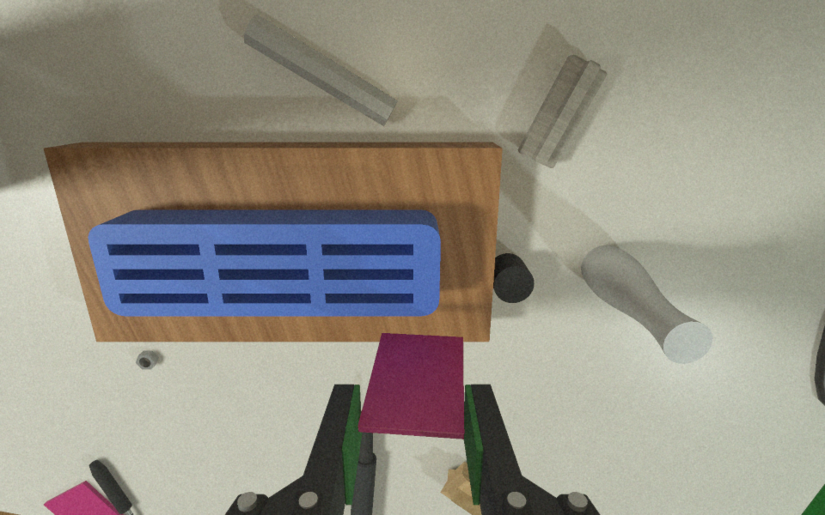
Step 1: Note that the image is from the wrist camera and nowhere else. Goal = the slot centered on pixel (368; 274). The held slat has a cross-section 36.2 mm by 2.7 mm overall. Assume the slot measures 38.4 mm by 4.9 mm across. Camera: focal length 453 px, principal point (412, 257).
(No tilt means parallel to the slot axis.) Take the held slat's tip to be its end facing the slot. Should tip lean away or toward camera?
away
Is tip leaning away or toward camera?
toward
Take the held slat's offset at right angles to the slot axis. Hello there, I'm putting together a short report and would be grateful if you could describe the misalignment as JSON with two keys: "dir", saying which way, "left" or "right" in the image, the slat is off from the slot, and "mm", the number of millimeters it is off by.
{"dir": "right", "mm": 25}
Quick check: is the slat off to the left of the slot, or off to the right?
It's off to the right.
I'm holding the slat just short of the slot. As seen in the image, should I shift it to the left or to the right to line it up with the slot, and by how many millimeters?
To the left, 25 mm
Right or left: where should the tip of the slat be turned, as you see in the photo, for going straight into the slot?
left
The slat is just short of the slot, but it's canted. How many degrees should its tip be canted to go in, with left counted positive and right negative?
+5°
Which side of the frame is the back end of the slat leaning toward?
Left
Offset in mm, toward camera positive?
-27 mm
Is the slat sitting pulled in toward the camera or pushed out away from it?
Pushed out away from the camera, 27 mm.
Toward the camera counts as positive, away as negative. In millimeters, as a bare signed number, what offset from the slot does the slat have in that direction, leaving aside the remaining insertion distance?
-27
